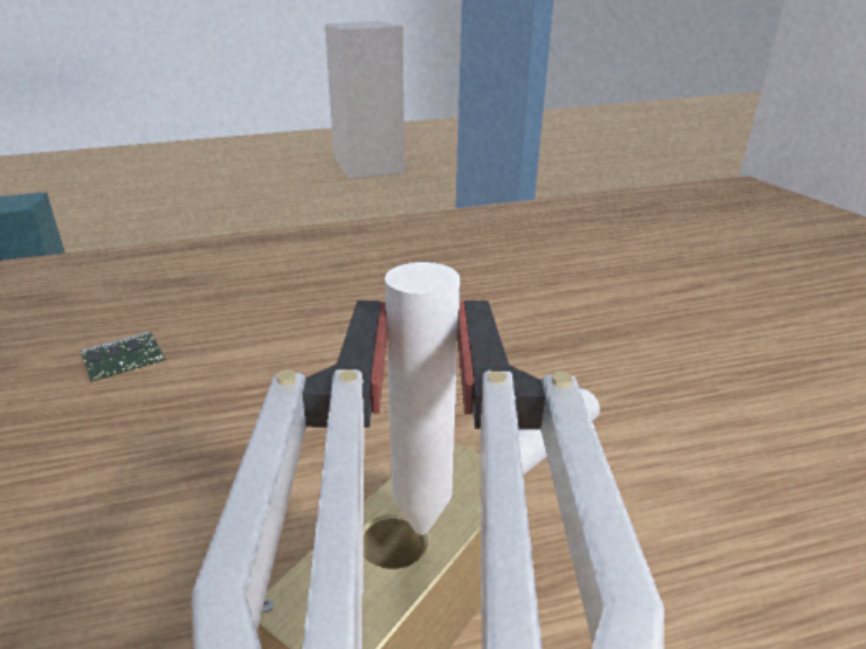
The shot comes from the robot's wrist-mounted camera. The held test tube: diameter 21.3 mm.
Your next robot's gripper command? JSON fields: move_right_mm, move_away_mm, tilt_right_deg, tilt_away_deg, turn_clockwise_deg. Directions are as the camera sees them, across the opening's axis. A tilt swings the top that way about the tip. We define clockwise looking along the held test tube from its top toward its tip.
{"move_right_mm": -10.8, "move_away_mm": 0.7, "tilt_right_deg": 0, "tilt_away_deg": 0, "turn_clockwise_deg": 0}

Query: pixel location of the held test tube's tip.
[421, 529]

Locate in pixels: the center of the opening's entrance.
[392, 540]

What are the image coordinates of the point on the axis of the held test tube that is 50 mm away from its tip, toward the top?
[421, 422]

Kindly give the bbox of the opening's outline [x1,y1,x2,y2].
[361, 516, 424, 566]

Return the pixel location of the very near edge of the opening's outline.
[392, 566]

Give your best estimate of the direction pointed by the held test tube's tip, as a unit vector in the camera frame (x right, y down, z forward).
[0.03, 0.87, 0.50]

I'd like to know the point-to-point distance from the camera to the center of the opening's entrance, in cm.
24.7 cm

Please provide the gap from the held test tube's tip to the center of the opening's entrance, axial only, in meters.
0.0068 m

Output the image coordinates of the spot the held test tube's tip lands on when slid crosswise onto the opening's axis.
[392, 527]

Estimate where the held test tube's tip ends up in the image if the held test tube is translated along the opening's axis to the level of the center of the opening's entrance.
[421, 541]

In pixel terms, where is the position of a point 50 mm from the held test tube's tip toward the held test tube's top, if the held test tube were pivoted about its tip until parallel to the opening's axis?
[421, 422]
